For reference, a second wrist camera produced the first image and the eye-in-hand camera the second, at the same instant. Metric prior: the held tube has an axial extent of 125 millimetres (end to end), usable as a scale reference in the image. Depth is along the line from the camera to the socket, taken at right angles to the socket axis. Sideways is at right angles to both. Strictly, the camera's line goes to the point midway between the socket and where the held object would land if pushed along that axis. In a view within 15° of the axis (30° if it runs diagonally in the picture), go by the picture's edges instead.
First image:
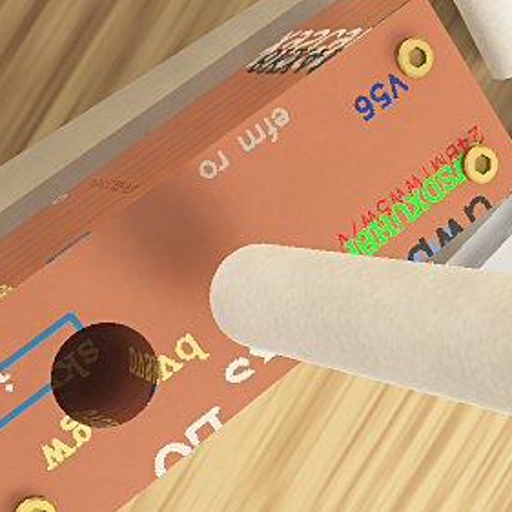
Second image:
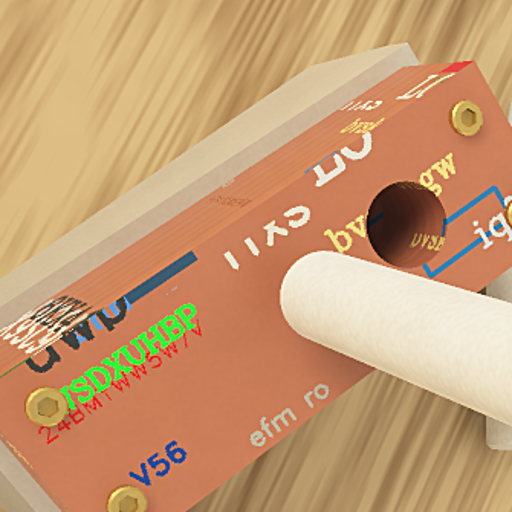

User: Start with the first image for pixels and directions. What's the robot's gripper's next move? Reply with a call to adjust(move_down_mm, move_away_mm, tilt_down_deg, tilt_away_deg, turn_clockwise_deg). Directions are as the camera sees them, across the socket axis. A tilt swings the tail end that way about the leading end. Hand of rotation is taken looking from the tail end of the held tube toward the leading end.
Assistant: adjust(13.9, -9.5, 2, 2, 0)
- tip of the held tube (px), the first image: (261, 295)
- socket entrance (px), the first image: (105, 375)
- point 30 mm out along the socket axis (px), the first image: (203, 423)
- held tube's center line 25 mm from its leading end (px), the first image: (355, 313)
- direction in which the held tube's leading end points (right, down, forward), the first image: [-0.56, -0.07, 0.82]
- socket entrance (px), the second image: (407, 225)
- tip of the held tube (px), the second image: (324, 296)
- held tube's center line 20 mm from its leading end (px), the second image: (392, 320)
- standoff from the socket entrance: 8.2 mm
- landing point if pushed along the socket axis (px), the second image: (301, 290)
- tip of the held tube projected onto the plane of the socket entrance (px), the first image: (233, 287)

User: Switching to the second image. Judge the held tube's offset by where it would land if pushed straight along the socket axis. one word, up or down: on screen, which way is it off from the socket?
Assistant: down

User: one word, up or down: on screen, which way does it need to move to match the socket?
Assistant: up

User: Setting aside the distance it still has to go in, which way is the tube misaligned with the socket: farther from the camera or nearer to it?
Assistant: Nearer

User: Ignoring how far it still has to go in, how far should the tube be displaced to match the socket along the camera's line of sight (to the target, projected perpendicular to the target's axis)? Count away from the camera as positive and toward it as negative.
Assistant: +12.8 mm
